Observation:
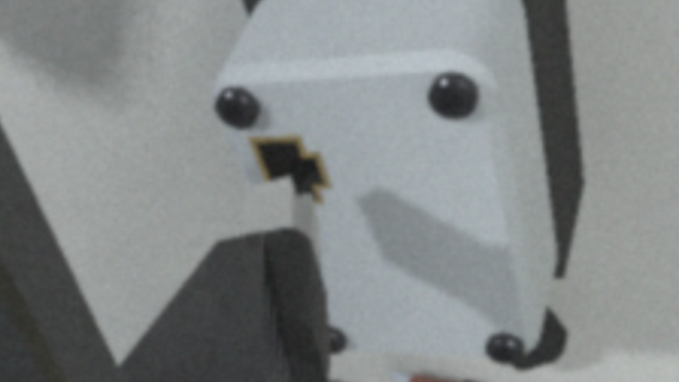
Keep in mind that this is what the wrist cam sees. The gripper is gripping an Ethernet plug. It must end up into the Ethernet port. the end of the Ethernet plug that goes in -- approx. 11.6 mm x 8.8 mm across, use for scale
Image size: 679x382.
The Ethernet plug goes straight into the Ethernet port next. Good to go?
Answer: No. Swing the Ethernet plug's back end 12 degrees left and 19 degrees to the far side, pivoting on its tip. Move the Ethernet plug 0.15 cm left and 0.42 cm to the far side. Then guide it straight in.
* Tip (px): (278, 215)
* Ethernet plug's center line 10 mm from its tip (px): (278, 253)
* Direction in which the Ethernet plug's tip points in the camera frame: [0.01, -0.65, 0.76]
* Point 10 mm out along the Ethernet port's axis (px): (266, 216)
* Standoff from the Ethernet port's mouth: 1.25 cm
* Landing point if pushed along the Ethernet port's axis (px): (303, 158)
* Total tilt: 23 degrees
